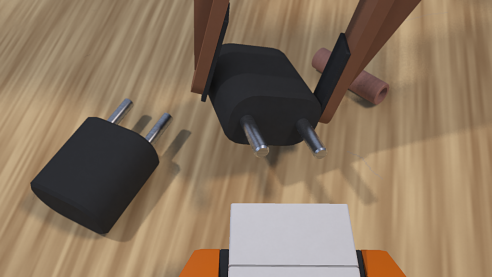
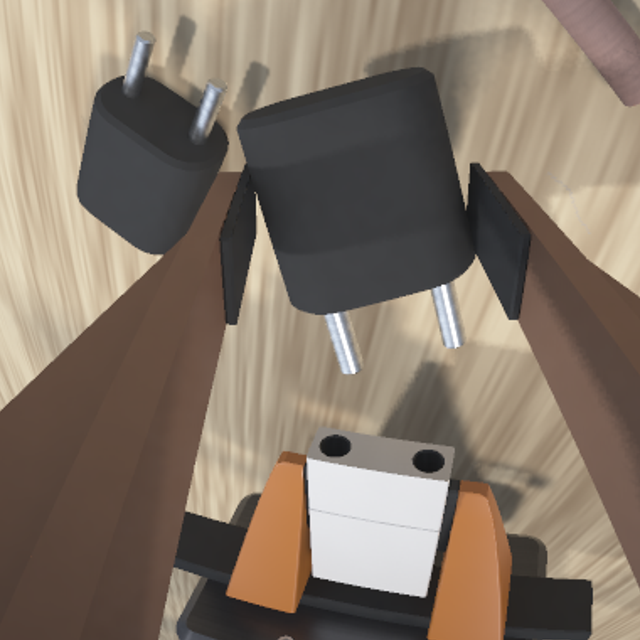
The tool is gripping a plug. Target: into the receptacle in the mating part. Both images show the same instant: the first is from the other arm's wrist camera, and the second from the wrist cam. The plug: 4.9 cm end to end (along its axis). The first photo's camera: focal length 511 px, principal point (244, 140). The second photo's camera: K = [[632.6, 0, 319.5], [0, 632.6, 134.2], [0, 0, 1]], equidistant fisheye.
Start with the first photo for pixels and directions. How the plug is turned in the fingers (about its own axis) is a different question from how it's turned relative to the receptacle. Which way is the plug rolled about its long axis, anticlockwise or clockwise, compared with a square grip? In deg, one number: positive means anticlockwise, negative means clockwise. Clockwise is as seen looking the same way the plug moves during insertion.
-1

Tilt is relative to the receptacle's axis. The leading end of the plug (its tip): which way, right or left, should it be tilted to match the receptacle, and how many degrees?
Left, 17°

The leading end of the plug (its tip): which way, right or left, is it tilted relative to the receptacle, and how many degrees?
Right, 17°

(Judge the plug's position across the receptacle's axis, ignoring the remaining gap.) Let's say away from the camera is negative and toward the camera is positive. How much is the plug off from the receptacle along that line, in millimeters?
-2.8 mm

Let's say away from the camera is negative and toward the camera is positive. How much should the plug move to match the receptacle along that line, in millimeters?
+2.8 mm

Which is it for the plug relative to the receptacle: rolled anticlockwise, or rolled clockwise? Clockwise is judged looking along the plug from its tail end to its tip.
anticlockwise

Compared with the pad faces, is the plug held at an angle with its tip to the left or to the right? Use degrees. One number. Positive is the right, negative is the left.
15

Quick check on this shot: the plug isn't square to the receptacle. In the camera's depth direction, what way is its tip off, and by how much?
Toward the camera, 4°

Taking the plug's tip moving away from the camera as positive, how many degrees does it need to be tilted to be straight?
4°

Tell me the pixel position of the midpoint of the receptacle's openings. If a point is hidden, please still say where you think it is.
(288, 215)

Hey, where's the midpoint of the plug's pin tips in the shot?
(292, 153)

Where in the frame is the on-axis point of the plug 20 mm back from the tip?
(270, 114)

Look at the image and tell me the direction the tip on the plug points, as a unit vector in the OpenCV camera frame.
[0.28, 0.60, -0.75]

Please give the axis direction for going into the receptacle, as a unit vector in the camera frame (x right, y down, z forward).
[-0.01, 0.69, -0.72]

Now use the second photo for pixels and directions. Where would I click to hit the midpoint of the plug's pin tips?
(404, 357)

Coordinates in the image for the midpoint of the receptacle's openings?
(381, 453)

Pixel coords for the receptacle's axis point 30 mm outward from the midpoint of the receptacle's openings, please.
(388, 339)

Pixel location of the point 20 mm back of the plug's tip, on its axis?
(377, 258)

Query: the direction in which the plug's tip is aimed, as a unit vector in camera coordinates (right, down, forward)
[0.27, 0.95, 0.16]

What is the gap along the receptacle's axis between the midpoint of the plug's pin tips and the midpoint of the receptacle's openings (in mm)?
24.4

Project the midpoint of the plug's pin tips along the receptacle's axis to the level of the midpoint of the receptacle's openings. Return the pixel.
(397, 447)

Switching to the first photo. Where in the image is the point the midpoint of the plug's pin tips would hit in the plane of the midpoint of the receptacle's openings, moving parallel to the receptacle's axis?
(298, 222)

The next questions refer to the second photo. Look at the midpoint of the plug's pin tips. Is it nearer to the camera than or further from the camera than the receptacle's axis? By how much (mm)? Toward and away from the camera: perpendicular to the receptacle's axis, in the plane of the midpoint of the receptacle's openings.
2.1 mm further

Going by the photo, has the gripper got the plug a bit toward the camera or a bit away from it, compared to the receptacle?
A bit away from the camera, 2.1 mm.

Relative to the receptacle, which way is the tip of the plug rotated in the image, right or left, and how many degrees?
Right, 16 degrees

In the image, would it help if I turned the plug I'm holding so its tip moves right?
No
